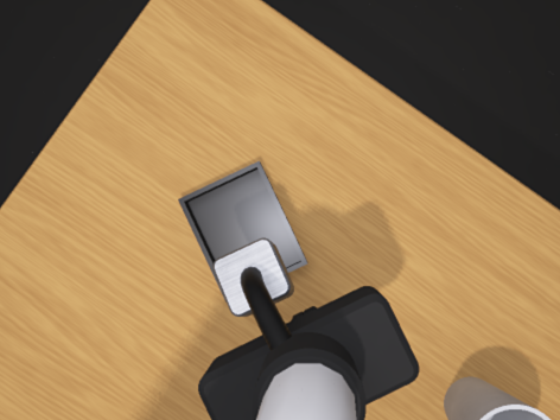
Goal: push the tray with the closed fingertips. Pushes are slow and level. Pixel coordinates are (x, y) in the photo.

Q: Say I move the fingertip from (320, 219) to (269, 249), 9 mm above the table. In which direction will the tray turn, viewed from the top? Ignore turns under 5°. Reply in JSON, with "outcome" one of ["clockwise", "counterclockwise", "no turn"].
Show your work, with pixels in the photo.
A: In the photo, it goes mostly left.
The center of mass is at (244, 231).
The push's line passes below the center of mass.
Pushing left, below the center of mass, turns it clockwise.
Answer: {"outcome": "clockwise"}
